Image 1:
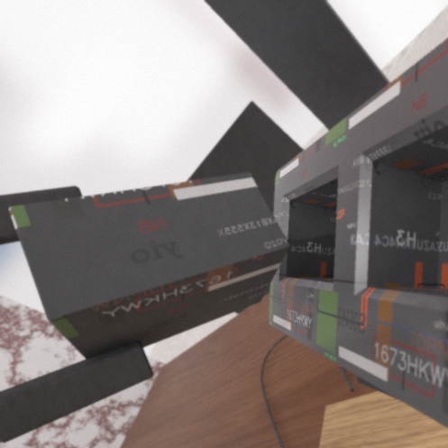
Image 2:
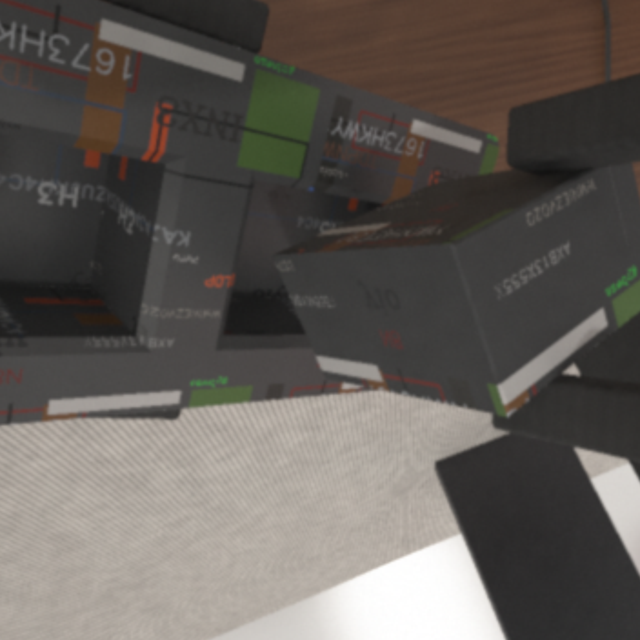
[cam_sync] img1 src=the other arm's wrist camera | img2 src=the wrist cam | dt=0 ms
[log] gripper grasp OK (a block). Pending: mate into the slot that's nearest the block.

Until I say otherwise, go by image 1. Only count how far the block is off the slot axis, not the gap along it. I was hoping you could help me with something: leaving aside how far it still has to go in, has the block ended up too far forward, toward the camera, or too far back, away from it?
forward
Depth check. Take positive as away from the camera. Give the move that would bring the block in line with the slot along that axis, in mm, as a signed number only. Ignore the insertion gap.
+3.6
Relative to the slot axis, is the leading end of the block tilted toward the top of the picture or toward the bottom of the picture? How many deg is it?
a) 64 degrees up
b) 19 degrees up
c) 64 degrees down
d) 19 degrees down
b
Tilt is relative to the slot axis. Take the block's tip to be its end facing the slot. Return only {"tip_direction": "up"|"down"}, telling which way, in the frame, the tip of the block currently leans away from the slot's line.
{"tip_direction": "up"}
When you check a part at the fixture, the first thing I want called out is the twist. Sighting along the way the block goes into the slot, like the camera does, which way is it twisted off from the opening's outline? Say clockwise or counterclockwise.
counterclockwise
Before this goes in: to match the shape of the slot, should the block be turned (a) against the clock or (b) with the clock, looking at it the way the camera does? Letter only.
b
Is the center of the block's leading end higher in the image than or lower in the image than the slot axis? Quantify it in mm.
4.3 mm lower
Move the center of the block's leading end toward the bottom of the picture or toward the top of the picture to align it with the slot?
up
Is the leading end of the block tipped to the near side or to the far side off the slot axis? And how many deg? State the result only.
9 degrees to the far side
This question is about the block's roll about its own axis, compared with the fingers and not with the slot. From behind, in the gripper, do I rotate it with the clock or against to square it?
with
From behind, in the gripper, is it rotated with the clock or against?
against
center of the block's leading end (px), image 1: (256, 244)
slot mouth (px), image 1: (303, 234)
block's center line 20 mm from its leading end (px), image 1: (181, 266)
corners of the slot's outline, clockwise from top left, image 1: (284, 199), (334, 174), (330, 283), (280, 277)
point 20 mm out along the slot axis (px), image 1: (236, 227)
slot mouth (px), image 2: (342, 271)
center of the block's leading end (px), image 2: (382, 275)
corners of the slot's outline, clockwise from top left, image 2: (261, 183), (437, 215), (402, 337), (227, 340)
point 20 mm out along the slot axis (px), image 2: (406, 310)
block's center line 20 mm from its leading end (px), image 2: (455, 274)
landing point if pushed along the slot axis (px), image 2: (334, 248)
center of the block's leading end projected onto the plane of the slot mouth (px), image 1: (306, 248)
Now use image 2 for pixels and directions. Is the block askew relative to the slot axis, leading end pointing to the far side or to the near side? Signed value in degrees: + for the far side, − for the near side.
14
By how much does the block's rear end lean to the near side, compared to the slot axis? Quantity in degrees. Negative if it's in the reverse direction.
14
